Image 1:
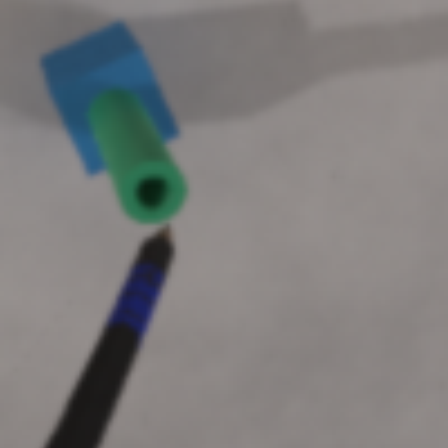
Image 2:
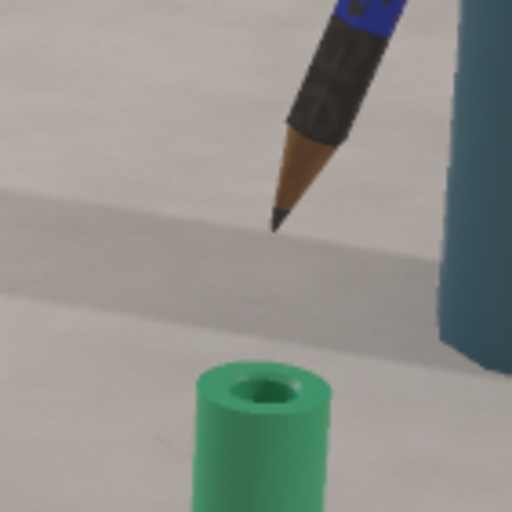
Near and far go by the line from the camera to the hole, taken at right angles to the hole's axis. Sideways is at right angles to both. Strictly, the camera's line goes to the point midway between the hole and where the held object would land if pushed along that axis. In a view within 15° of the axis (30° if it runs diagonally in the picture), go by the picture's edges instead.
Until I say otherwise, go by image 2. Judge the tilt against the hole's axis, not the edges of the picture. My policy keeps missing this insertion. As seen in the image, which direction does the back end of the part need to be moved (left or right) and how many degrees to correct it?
Left, 19 degrees
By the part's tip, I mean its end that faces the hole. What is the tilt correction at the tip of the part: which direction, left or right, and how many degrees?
Right, 19°
